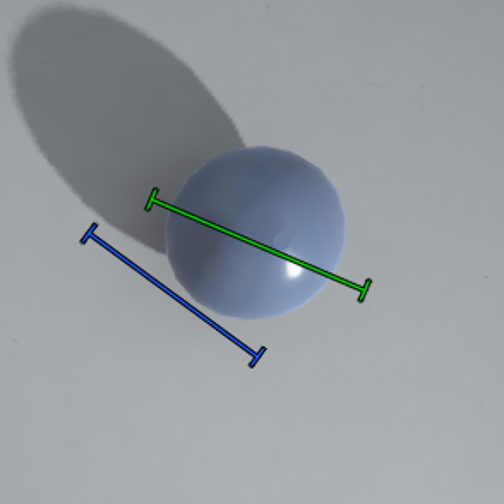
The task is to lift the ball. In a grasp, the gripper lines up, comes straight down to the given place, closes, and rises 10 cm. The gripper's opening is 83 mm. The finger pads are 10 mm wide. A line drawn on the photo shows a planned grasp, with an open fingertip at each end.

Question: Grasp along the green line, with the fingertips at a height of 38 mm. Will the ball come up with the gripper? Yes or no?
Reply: Yes
